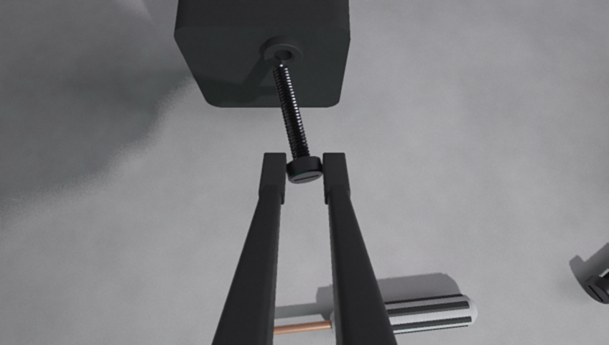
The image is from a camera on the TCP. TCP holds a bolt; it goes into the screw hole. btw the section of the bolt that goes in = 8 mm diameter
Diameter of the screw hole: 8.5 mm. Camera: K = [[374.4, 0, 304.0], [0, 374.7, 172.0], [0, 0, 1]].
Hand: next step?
Tilt the bolt's back end 13 degrees to the left, pivoting on its tip. Shift the bolt 1.1 mm to the right. Then guide it straight in.
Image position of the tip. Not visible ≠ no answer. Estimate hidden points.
(280, 69)
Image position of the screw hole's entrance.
(283, 57)
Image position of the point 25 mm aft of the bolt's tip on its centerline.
(292, 117)
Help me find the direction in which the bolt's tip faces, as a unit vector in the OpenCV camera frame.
[-0.22, -0.92, 0.31]
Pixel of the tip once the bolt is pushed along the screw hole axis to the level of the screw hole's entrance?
(280, 57)
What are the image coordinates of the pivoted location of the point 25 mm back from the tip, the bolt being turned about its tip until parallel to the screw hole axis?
(279, 119)
